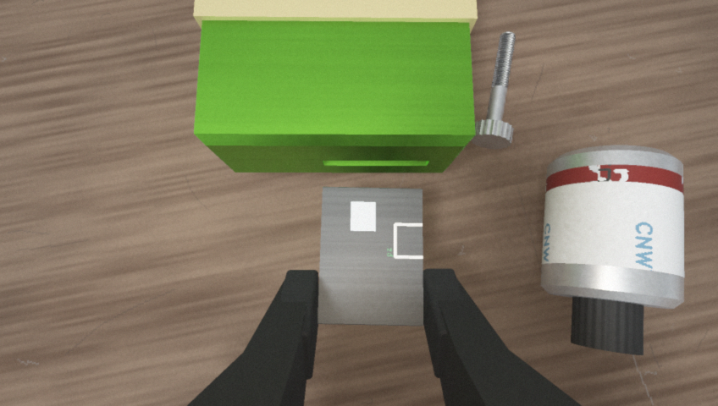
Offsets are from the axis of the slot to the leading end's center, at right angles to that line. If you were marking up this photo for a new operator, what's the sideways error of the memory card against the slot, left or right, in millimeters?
Left, 0.9 mm

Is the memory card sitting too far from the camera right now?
No
